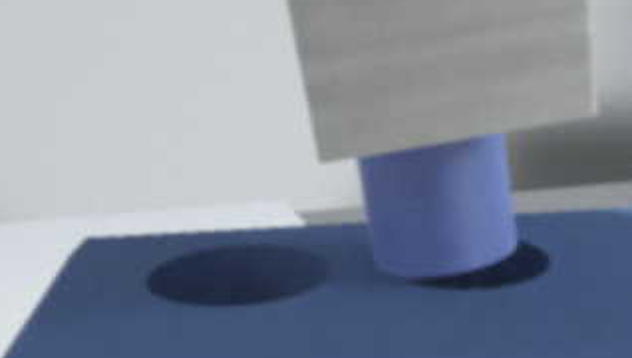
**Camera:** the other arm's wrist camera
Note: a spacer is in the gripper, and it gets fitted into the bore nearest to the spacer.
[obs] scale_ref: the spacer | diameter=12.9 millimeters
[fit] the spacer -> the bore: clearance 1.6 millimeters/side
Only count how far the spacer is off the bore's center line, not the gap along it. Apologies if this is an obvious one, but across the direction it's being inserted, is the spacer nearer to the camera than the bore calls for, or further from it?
nearer
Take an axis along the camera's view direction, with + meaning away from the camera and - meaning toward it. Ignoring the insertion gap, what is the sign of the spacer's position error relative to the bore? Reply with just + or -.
-
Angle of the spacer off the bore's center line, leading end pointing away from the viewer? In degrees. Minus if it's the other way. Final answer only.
-0.9
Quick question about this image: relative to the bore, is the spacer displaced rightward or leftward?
It's displaced leftward.
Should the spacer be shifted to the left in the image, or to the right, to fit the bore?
It should be shifted to the right.
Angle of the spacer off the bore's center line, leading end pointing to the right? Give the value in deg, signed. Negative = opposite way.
8.5
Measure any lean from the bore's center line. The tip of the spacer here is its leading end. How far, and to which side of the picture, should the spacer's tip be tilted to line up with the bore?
8.5° to the left
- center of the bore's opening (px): x=462, y=258
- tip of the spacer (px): x=445, y=251
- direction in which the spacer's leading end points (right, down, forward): [0.15, 0.94, 0.31]
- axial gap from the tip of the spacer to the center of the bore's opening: 1.1 mm
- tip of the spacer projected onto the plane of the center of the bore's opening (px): x=445, y=263
